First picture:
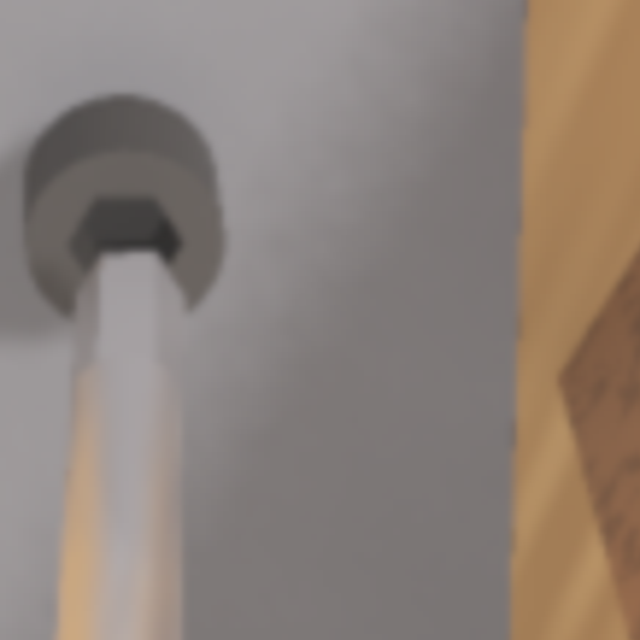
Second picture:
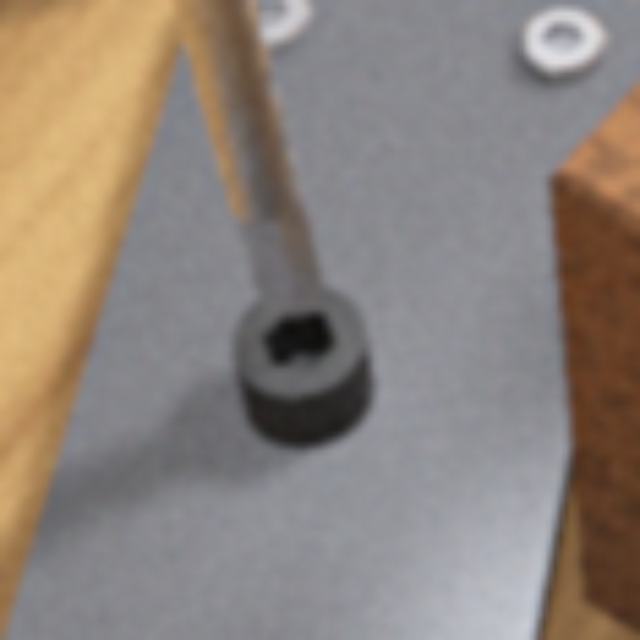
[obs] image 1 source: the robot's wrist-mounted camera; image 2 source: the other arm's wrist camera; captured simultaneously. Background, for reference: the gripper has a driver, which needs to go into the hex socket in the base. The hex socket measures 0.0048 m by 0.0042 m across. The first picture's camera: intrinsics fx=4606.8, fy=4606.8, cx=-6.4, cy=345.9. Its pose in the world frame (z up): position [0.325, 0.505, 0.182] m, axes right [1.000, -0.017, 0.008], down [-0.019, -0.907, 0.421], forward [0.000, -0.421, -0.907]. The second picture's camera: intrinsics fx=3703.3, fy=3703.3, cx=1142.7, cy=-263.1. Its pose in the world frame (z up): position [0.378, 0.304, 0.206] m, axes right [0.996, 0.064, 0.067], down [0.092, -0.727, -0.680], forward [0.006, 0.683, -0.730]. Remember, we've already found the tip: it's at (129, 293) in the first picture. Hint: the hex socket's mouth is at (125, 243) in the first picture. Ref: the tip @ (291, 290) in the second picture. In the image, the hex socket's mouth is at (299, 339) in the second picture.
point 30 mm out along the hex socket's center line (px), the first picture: (154, 589)
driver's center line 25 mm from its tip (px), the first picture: (120, 597)
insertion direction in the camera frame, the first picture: [-0.01, -0.42, 0.91]
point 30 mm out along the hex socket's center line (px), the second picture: (245, 37)
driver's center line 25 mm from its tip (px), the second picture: (223, 37)
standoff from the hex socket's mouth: 5.1 mm
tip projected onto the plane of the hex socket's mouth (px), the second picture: (299, 338)
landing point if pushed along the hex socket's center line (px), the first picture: (125, 242)
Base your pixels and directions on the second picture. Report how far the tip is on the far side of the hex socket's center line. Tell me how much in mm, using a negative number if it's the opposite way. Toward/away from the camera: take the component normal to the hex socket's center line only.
0.1
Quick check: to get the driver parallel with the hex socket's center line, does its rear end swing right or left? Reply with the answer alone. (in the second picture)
right
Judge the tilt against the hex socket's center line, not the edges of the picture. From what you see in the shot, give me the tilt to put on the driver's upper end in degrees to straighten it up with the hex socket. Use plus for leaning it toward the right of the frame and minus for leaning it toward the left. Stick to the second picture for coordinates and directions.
3°
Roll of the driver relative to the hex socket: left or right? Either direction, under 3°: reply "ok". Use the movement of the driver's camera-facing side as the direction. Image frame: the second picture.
ok
